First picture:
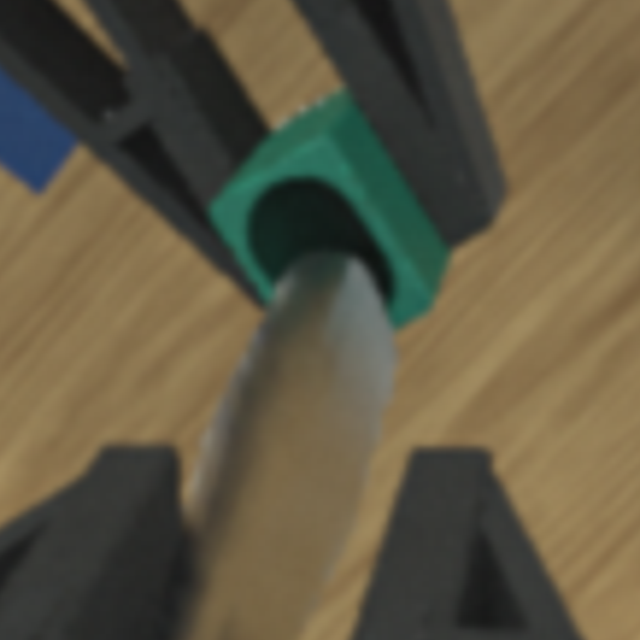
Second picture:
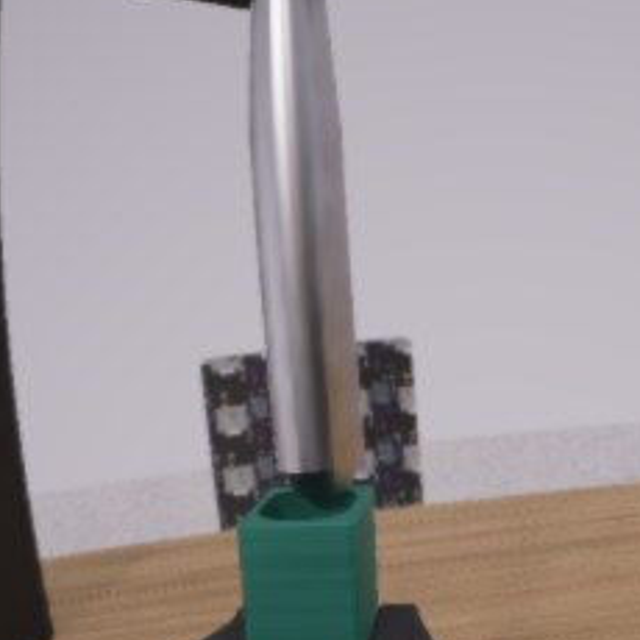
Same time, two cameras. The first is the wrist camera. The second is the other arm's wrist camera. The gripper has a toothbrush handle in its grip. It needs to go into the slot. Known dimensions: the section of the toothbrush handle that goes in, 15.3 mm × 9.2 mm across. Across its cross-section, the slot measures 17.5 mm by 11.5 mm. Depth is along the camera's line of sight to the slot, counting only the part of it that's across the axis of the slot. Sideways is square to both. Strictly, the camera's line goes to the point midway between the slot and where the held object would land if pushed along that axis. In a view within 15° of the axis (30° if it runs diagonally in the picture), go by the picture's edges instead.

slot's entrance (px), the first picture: (320, 258)
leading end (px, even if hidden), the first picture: (343, 315)
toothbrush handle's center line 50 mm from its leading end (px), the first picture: (275, 494)
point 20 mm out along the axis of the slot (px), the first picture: (285, 320)
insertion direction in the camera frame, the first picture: [0.01, -0.41, 0.91]
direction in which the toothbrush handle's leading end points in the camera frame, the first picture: [-0.04, -0.39, 0.92]
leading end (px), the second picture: (325, 489)
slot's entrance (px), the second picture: (308, 502)
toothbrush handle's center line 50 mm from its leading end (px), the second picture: (294, 102)
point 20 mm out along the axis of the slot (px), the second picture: (301, 342)
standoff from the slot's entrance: 0 mm
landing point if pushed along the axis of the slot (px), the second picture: (325, 492)
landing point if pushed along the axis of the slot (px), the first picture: (344, 314)
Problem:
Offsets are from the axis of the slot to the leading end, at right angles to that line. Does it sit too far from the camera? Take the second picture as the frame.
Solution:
Yes.
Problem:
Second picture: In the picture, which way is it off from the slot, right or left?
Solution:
right
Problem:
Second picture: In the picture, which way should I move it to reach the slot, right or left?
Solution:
left
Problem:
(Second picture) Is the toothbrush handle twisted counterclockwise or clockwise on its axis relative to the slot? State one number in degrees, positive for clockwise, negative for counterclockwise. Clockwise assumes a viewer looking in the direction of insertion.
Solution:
11
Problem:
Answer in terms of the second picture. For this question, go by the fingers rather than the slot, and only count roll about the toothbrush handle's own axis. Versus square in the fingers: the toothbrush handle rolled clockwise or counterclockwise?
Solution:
counterclockwise
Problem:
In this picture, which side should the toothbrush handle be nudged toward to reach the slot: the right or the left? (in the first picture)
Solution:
It should be nudged toward the left.
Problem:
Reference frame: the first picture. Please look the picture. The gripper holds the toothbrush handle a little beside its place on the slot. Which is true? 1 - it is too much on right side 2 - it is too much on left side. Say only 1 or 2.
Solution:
1
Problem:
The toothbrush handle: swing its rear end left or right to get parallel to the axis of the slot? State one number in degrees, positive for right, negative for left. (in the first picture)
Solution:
-1
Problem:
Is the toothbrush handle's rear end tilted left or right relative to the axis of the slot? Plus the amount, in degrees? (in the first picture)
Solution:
right, 1 deg
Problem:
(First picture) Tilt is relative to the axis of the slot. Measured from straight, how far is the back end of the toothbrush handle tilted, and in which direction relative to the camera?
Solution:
3°, toward the camera
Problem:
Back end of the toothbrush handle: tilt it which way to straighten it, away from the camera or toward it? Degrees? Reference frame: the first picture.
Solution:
Away from the camera, 3°
